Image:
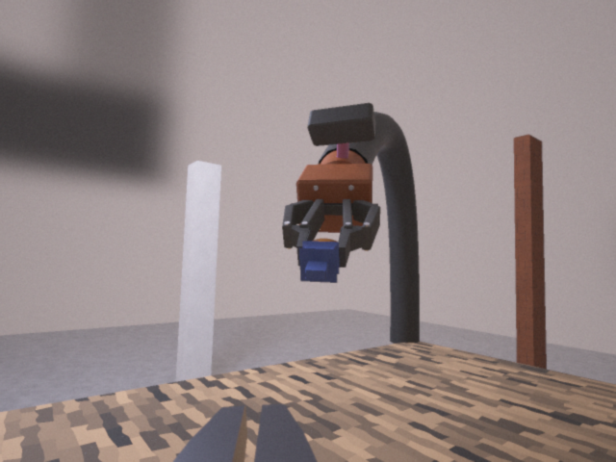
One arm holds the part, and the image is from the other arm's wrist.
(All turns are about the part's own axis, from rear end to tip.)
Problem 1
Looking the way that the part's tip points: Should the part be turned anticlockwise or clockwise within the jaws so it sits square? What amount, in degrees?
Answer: 0 deg
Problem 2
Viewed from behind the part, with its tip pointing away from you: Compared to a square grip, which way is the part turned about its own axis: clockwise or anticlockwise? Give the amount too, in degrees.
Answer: 0 deg
